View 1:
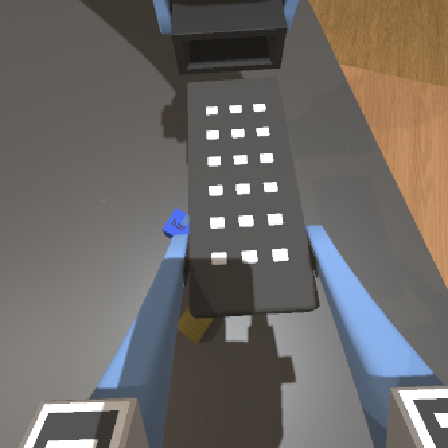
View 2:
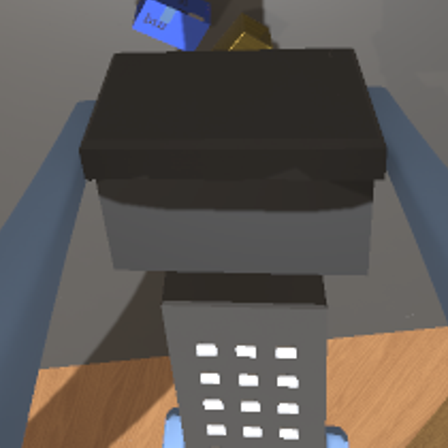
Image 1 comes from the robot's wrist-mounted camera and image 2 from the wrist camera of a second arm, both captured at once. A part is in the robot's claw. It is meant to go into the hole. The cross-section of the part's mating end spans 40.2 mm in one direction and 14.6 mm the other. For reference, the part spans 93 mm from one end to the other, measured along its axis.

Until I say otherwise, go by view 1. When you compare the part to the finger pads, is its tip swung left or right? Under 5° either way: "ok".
ok
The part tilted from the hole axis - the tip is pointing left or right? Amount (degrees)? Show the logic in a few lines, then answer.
Tip at (232, 89)
50 mm back along its center line: (241, 189)
If it were straight, that would be at (241, 189)
The difference has a component of 0.5 px right
At about 2.57 px/mm, that's 0.5 / 2.57 = 0.2 mm
Its rear end leans asin(0.2 / 50) = 0° that way
Answer: 0°
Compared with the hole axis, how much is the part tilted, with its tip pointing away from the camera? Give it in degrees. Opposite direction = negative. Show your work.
If it were straight, the part would be seen about 51° from end-on
It's seen about 51° from end-on
Its rear end leans 51 - 51 = 0°
Answer: 0
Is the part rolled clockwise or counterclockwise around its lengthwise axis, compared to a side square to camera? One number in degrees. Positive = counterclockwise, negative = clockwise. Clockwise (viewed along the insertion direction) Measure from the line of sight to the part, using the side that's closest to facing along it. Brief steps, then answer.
Across its tip, its midline runs from (191, 91) to (274, 86)
Square to the camera, that would run from (191, 93) to (274, 84)
So it's rolled about 3° clockwise
Answer: -3
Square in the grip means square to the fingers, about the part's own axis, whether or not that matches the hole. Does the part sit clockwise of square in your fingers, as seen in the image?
Yes
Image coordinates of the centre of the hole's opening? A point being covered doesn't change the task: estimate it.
(229, 53)
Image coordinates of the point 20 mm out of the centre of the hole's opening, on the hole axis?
(232, 84)
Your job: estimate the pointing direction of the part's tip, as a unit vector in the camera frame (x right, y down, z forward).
[-0.05, -0.85, 0.52]
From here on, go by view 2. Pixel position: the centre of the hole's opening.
(238, 217)
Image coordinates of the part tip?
(242, 276)
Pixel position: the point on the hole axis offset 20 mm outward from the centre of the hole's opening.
(242, 274)
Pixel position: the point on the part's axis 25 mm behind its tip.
(247, 339)
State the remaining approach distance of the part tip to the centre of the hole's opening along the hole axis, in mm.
22.1 mm
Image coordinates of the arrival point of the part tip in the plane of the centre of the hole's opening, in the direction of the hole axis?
(238, 214)
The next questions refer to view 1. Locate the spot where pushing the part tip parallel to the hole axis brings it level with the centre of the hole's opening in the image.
(229, 54)
